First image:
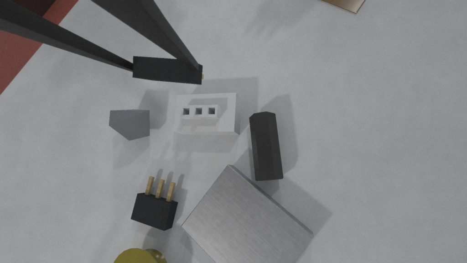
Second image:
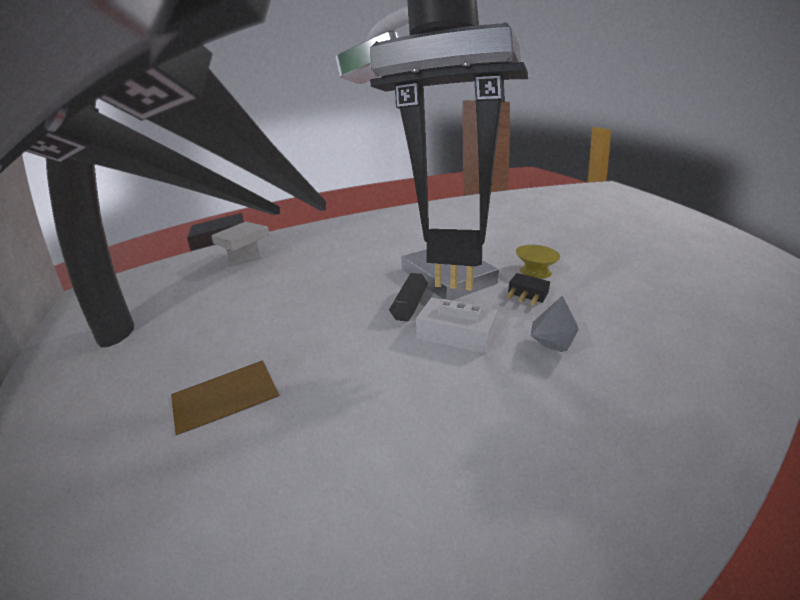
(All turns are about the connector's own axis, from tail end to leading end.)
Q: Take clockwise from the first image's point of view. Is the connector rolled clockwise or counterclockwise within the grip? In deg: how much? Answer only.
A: 6.2 degrees clockwise
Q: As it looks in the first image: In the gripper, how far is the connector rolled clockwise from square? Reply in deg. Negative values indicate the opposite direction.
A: 6.2
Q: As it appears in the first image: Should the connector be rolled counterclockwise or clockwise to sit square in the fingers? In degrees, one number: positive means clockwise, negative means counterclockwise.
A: -6.2
